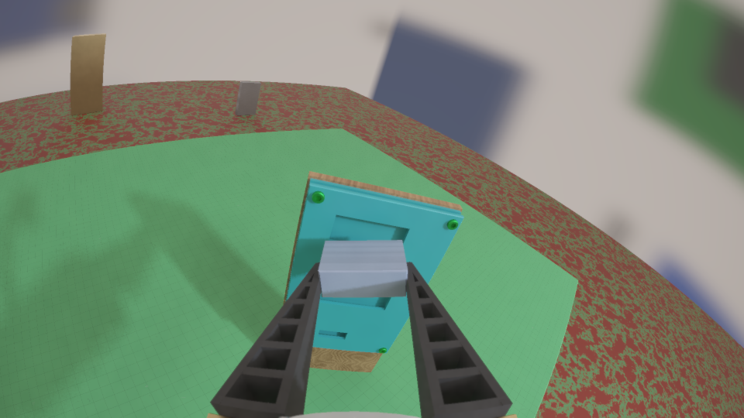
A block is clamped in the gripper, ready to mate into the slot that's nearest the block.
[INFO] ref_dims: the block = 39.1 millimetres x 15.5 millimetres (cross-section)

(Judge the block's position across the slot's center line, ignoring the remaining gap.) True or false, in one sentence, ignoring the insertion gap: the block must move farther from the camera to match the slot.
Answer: False, it must not move farther from the camera.

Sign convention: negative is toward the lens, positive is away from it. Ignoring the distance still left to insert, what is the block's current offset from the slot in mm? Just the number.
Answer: 1.6

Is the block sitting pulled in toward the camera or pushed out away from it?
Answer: Pushed out away from the camera, 1.6 mm.

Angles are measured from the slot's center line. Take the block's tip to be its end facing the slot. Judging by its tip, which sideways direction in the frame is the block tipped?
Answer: Right

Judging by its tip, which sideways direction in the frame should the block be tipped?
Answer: Left

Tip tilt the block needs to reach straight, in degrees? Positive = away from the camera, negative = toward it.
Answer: -8°

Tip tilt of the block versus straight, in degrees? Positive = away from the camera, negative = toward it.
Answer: +8°

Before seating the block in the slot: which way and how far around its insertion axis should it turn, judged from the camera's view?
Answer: clockwise 17°

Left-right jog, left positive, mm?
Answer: -4.2 mm
